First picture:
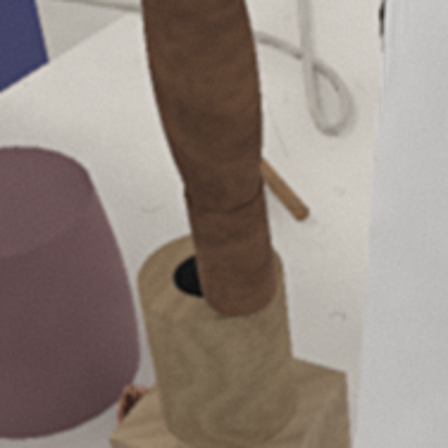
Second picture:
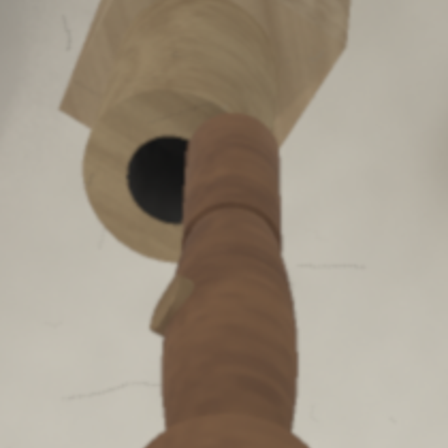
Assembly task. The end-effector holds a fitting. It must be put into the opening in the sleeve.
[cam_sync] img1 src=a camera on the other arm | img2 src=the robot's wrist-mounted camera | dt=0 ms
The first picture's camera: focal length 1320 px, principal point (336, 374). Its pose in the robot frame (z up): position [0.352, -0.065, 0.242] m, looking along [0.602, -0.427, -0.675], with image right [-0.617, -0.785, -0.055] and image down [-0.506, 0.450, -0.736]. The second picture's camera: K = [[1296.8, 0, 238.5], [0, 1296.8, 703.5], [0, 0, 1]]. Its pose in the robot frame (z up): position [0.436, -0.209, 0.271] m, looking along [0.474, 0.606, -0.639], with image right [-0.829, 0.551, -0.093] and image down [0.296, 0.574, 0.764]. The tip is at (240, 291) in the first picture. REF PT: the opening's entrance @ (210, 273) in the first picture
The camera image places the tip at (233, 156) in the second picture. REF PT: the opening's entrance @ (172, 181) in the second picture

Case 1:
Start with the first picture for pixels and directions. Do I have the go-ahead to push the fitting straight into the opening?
No. Swing the fitting's back end 5 degrees to the far side, pivoting on its tip. Move the fitting 4 mm left and 9 mm to the far side. Then push it straight in.
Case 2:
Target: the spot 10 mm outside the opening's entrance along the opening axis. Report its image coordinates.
(202, 224)
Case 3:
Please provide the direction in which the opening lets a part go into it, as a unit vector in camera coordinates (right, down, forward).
[0.05, 0.74, 0.67]
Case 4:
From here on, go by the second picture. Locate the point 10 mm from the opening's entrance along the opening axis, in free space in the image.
(163, 220)
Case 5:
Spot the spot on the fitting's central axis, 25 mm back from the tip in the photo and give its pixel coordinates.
(231, 265)
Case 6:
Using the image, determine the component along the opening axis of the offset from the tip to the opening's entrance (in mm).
2
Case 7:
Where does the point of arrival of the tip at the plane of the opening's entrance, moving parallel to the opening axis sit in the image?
(235, 147)
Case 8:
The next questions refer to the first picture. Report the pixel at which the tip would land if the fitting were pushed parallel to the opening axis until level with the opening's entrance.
(242, 303)
